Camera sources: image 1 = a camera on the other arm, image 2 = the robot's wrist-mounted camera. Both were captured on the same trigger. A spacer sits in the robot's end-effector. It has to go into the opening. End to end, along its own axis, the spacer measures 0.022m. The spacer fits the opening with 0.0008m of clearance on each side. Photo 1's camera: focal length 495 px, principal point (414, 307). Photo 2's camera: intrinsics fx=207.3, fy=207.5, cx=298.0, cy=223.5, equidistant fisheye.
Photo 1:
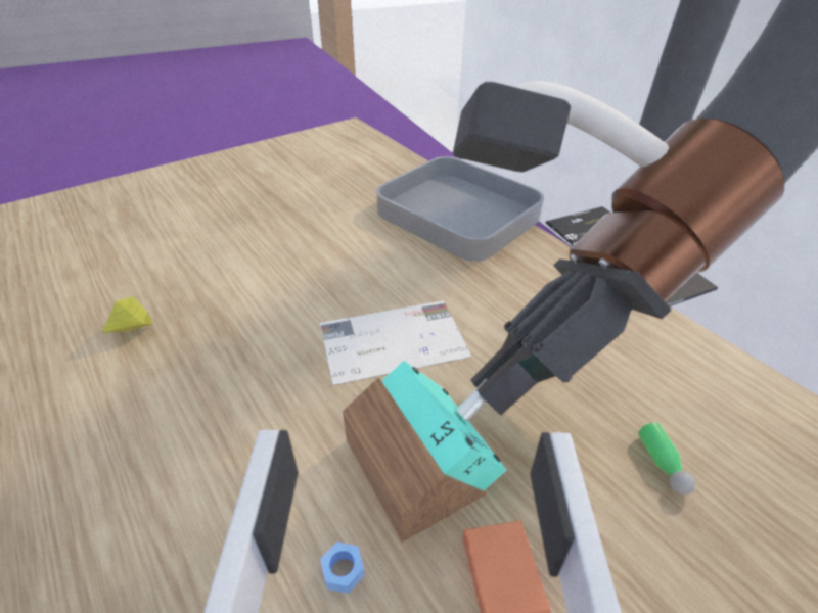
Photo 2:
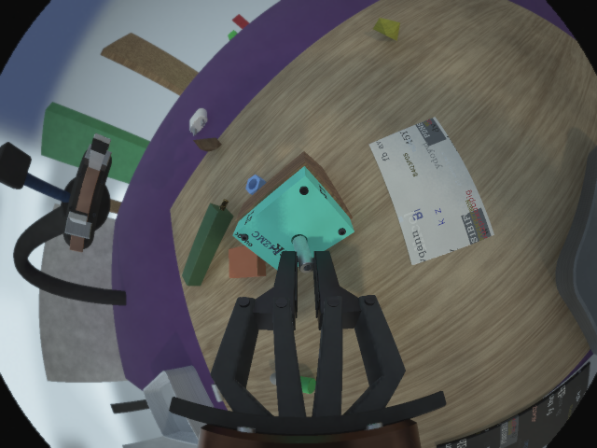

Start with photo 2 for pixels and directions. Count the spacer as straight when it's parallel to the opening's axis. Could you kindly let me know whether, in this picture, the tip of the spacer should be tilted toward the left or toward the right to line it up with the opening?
The tip should be tilted toward the right.
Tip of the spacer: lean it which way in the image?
Right
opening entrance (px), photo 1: (460, 418)
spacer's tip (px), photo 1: (461, 416)
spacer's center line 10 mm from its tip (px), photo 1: (475, 401)
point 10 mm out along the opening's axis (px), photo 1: (475, 404)
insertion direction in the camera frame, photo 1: [-0.73, 0.68, 0.06]
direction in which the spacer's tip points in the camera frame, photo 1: [-0.71, 0.70, -0.13]
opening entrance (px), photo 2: (299, 240)
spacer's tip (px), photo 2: (299, 241)
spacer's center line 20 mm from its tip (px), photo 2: (306, 265)
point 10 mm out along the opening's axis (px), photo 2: (299, 252)
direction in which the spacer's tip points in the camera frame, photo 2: [-0.19, -0.57, 0.80]
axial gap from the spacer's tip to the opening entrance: 1 mm
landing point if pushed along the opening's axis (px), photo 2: (299, 240)
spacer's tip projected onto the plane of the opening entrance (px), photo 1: (459, 417)
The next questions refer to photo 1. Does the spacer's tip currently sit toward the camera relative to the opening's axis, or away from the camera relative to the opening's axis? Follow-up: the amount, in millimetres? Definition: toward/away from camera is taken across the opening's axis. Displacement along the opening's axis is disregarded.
0 mm
